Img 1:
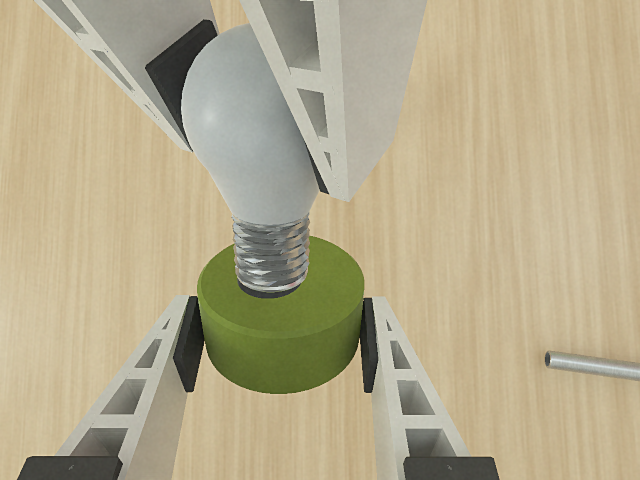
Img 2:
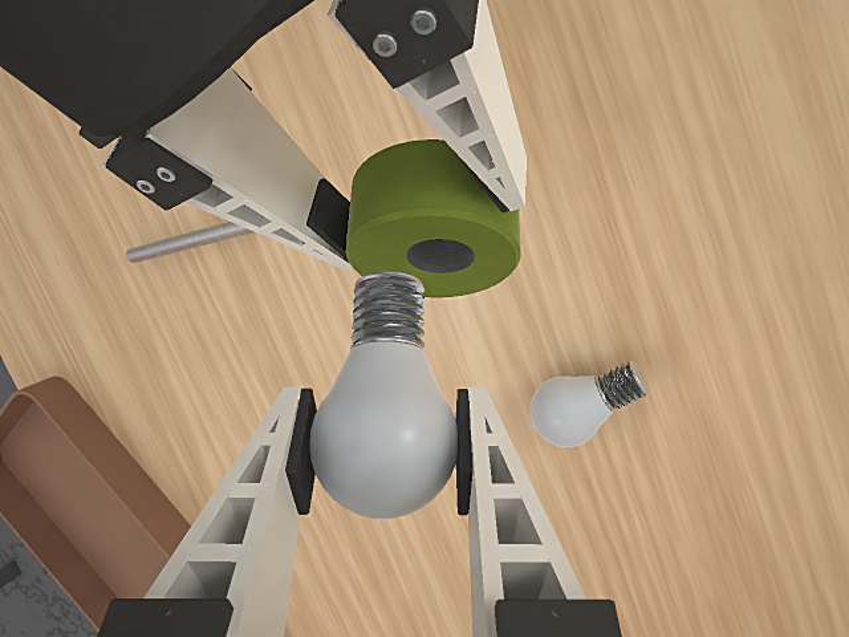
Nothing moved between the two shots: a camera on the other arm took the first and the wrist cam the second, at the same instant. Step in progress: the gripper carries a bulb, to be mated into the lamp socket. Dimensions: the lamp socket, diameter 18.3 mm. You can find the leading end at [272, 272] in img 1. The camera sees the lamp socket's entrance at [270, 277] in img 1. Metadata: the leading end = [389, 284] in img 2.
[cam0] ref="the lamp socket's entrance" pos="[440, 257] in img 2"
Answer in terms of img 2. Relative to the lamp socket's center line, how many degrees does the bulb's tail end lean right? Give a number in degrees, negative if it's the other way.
1
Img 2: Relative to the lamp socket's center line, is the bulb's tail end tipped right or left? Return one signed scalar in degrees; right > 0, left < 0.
1
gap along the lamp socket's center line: 15 mm
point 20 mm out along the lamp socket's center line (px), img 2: [439, 326]
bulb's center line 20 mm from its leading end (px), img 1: [270, 192]
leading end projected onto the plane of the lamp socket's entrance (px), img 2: [392, 230]
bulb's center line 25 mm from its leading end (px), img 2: [386, 388]
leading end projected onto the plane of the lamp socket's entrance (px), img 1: [274, 319]
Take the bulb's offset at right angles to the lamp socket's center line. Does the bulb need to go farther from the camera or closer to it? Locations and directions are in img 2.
Farther from the camera, by 12 mm.
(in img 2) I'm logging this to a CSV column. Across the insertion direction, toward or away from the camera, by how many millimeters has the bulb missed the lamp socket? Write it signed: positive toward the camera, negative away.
12
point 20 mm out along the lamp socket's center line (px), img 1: [267, 215]
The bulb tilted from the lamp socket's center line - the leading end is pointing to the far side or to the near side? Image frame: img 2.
near side
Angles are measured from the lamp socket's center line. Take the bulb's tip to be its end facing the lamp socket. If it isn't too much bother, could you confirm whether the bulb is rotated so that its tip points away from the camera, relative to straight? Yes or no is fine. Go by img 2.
No
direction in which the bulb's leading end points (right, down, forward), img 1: [-0.04, 0.87, 0.50]
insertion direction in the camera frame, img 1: [-0.03, 0.84, 0.54]
